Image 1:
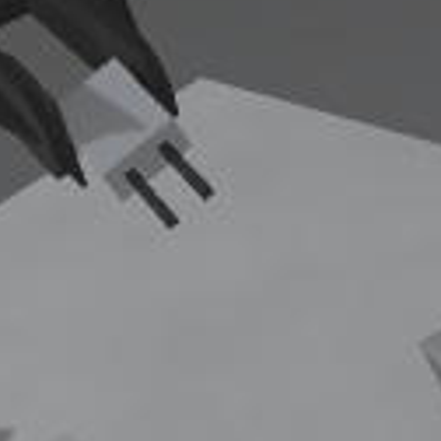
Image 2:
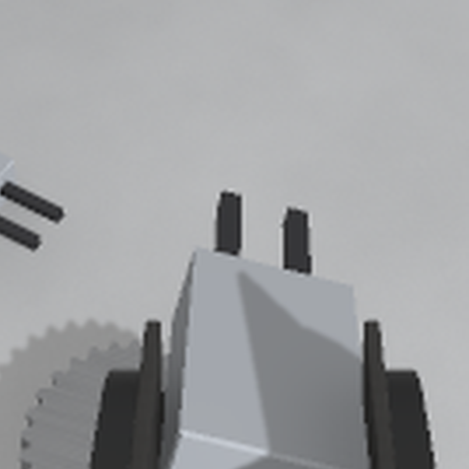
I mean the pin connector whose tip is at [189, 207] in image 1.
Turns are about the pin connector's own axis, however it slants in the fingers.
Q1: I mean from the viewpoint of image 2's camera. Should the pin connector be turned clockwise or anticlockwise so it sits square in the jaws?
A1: anticlockwise
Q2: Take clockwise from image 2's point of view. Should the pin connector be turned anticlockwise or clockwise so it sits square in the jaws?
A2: anticlockwise
